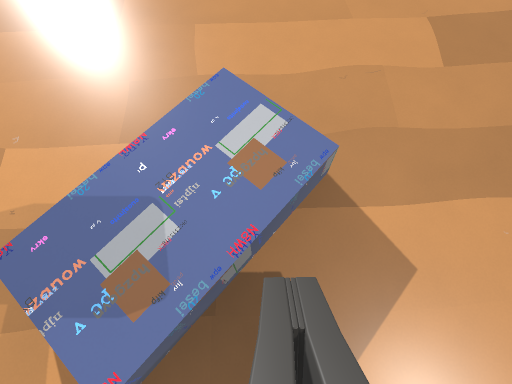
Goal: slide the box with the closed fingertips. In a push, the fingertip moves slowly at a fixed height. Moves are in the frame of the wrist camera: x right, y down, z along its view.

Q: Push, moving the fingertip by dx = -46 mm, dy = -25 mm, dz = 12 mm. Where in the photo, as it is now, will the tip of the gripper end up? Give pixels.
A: (164, 227)

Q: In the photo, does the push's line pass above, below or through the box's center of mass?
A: Below it

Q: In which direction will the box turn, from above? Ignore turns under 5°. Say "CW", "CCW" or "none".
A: CW
